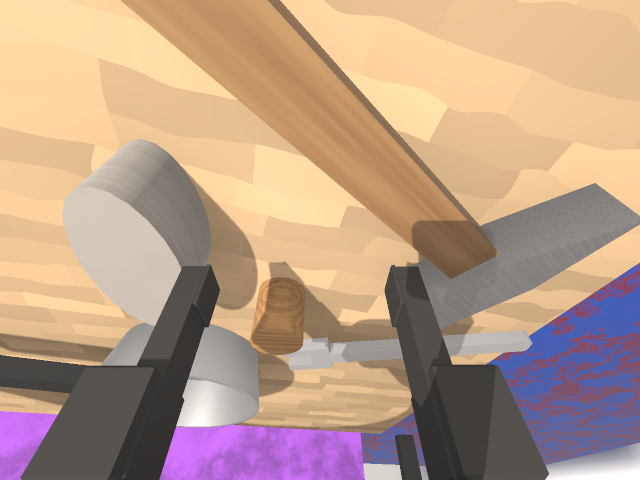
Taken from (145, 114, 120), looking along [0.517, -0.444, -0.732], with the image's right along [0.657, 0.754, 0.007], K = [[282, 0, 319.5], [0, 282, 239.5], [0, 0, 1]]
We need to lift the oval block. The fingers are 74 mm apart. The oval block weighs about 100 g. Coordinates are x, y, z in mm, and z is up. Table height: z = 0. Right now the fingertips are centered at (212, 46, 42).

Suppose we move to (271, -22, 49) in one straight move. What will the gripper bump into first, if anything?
Nothing

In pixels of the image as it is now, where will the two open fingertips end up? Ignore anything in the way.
(229, 376) and (346, 376)
